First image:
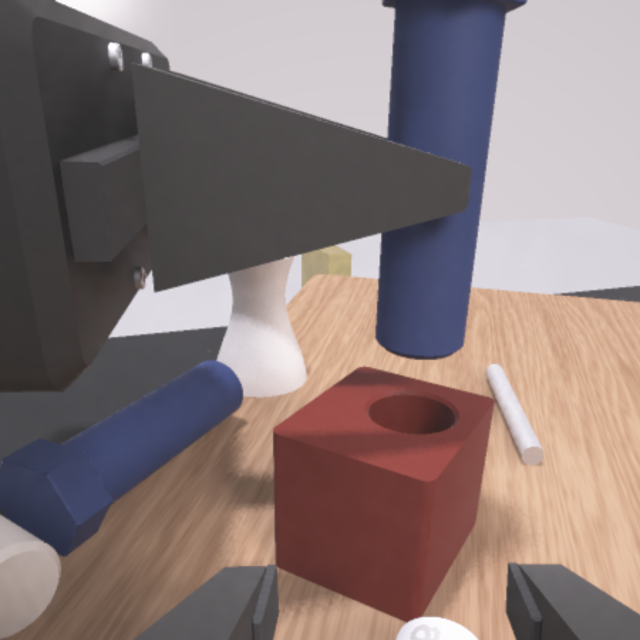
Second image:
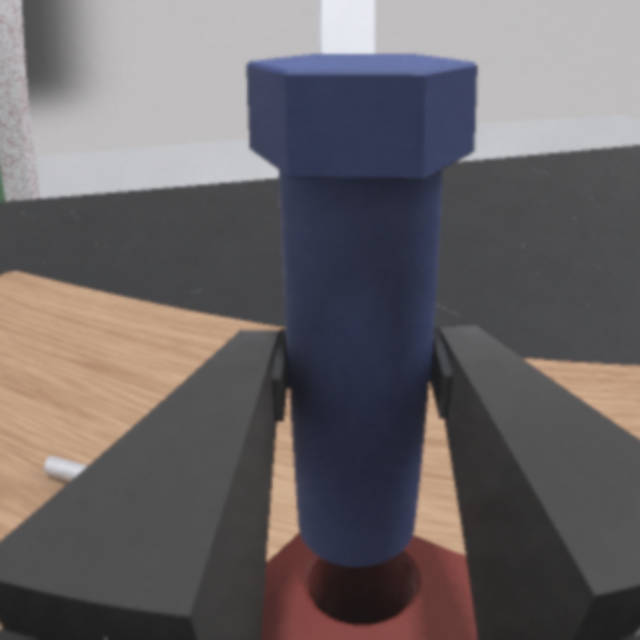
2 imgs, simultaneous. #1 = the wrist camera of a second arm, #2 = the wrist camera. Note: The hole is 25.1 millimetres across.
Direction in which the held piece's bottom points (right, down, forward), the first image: [-0.05, 0.90, 0.43]
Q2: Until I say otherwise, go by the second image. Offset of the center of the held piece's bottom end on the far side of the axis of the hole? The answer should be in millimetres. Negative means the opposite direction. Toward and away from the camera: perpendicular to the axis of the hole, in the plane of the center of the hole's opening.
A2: 0
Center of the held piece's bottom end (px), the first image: [418, 345]
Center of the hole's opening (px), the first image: [412, 410]
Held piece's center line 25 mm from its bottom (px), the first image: [427, 255]
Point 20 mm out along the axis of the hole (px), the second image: [363, 527]
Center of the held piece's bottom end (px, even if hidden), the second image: [356, 527]
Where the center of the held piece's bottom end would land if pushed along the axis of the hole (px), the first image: [412, 408]
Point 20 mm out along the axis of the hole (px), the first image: [418, 345]
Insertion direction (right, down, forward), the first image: [-0.05, 0.90, 0.43]
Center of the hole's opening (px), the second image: [361, 579]
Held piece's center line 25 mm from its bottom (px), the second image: [358, 443]
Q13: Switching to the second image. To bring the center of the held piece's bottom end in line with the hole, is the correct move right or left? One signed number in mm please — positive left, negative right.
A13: -1
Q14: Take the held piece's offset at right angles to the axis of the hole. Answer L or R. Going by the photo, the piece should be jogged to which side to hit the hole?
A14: R
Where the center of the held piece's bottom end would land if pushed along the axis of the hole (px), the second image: [355, 578]
